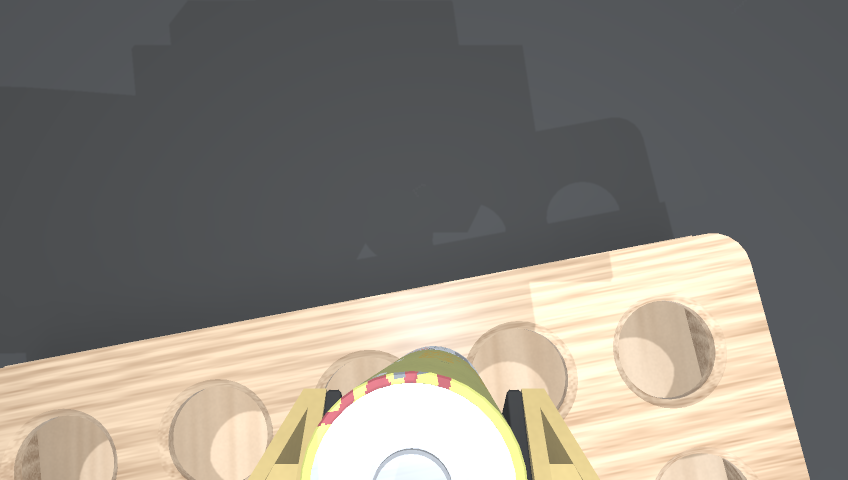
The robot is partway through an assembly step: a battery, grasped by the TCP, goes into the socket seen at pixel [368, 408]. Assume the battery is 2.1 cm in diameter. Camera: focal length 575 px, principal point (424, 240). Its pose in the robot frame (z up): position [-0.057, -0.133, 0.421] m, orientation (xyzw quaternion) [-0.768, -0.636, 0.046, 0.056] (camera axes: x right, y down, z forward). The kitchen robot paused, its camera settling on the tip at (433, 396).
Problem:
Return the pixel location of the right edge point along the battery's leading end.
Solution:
(483, 396)

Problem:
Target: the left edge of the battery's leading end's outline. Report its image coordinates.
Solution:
(384, 396)

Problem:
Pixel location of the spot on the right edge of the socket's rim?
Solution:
(418, 408)

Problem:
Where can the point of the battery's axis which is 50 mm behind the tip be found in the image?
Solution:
(422, 444)

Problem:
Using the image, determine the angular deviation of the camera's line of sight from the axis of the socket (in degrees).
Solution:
10°

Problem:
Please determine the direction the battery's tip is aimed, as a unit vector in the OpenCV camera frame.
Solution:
[0.04, 0.15, 0.99]

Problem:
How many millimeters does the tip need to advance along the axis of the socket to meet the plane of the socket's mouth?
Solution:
Can't tell exactly when looking along the axis: roughly 0 to 5 mm. A look from the side would settle it.

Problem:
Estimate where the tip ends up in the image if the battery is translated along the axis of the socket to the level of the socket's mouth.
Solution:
(433, 394)

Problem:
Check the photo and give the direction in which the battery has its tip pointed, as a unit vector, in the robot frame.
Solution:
[0.01, 0.04, -1.00]

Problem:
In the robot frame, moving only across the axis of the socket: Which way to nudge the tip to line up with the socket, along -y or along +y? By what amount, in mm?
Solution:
-y, 14.2 mm

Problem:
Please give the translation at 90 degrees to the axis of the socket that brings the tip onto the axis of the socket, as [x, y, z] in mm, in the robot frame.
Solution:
[0.2, -14.2, 0.0]

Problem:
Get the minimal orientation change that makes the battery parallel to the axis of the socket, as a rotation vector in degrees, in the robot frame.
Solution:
[-2, 1, 0]

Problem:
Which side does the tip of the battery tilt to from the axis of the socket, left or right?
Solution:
Right

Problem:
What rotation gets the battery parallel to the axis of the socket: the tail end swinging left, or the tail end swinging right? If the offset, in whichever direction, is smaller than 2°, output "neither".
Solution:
Right

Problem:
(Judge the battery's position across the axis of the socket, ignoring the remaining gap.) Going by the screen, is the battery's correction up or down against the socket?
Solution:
The correction is down on the screen.

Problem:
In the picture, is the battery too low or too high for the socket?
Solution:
It's too high in the picture.
